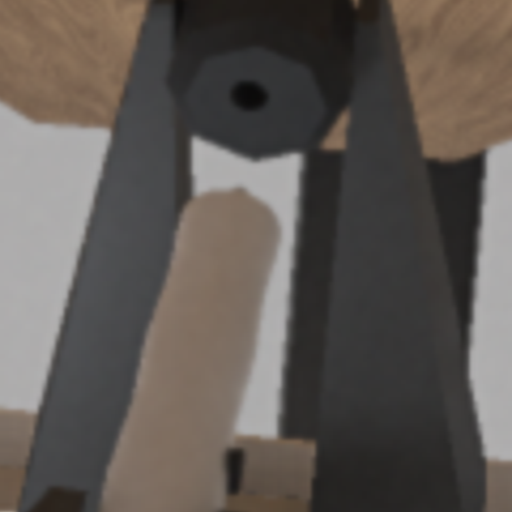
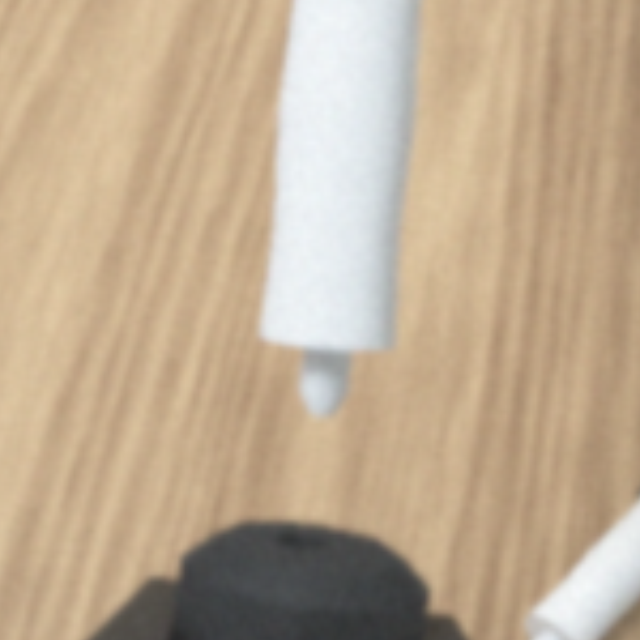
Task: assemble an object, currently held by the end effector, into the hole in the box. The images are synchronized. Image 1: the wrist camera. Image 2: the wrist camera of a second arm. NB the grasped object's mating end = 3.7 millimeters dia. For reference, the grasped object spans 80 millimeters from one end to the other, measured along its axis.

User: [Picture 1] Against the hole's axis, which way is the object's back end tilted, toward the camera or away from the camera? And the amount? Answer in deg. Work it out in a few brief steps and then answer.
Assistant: If it were straight, the object would be seen about 42° from end-on
It's seen about 40° from end-on
Its back end leans 42 - 40 = 2° toward the camera, so its leading end points away from the camera
Answer: toward, 2°
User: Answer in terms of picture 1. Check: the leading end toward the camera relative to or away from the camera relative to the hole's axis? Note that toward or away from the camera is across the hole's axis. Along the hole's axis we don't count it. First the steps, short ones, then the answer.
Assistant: Picture 1: leading end at (240, 193), hole at (248, 96)
Picture 2: leading end at (322, 414), hole at (300, 541)
Let g be the gap along the axis, d the offset away from picture 1's camera, and s the offset to the right in picture 1
s ≈ 0.8 mm
In picture 1 it looks 9.7 mm out along the axis: 0.62 g + 0.78 d = 9.7
In picture 2 it looks 9.5 mm out along the axis: 0.97 g - 0.26 d - 0.03 s = 9.5
Solving: g = 10.8 mm, d = 3.8 mm
Answer: away
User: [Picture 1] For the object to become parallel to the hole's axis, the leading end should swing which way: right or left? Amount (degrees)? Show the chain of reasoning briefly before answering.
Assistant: Leading end at (240, 193)
30 mm back along its center line: (184, 411)
If it were straight, that would be at (201, 420)
The difference has a component of 18.0 px left
At about 11.51 px/mm, that's 18.0 / 11.51 = 1.6 mm
Its back end leans asin(1.6 / 30) = 3° that way, so its leading end points right
Answer: left, 3°
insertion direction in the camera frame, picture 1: [0.10, -0.68, 0.72]
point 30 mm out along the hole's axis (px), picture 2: (352, 155)
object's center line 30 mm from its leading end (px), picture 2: (357, 8)
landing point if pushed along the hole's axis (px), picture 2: (304, 555)
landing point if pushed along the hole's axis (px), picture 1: (251, 125)
